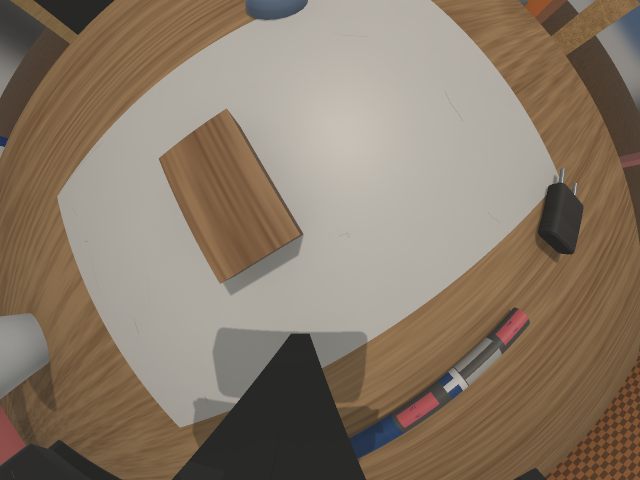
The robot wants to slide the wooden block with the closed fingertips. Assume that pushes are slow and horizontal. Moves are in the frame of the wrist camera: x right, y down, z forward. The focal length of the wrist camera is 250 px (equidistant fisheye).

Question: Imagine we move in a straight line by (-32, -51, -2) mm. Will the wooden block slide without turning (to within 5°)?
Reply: No
